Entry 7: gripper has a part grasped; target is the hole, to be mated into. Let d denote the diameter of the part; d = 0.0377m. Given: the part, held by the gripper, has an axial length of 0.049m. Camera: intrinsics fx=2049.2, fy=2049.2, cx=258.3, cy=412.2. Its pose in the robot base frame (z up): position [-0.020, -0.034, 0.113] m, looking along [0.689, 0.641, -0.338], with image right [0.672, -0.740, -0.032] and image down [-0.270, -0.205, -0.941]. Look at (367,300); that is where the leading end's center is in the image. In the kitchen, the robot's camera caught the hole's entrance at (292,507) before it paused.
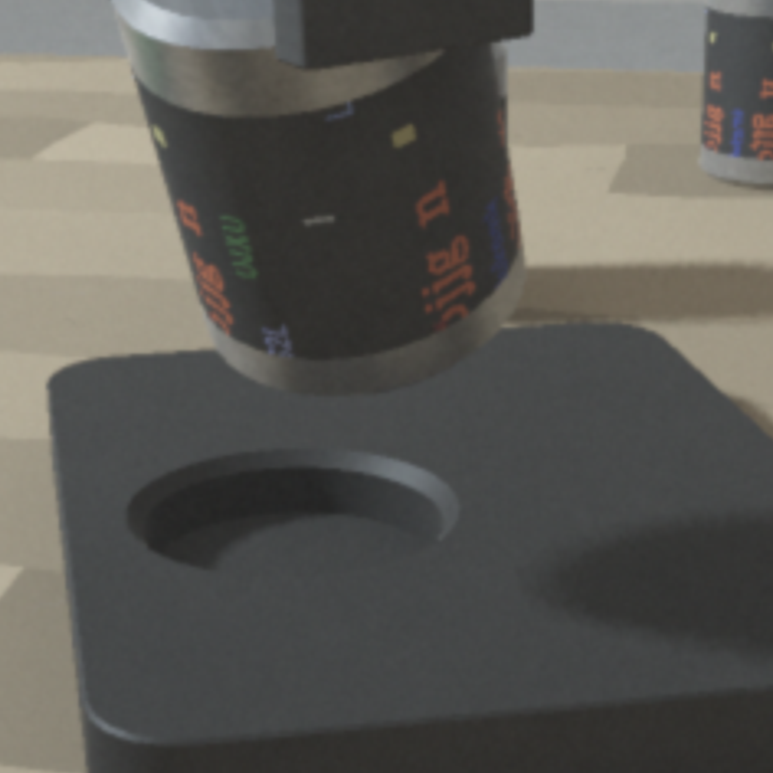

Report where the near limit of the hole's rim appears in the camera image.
(290,569)
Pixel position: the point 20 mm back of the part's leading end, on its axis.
(336,161)
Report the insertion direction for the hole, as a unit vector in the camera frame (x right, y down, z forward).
[0.03, 0.94, 0.34]
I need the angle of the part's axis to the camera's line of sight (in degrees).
52°
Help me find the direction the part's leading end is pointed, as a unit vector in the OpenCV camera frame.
[0.21, 0.73, 0.65]
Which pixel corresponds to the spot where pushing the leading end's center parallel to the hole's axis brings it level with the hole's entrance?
(371,550)
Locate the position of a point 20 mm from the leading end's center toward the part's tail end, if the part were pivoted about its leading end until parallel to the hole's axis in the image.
(364,131)
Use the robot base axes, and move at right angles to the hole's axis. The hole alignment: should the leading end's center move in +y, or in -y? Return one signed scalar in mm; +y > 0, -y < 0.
16.7
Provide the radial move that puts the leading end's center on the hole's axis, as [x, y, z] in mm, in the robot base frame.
[4.3, 16.7, 0.0]
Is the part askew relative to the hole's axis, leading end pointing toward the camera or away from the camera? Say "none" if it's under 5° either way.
Away
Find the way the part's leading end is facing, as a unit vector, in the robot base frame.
[0.39, 0.11, -0.92]
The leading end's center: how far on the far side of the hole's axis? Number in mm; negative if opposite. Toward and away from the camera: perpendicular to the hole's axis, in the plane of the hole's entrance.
-14.2
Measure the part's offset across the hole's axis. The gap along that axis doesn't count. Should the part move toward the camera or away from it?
away
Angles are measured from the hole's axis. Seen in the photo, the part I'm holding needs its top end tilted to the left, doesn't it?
No
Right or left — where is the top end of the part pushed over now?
It is pushed over to the left.
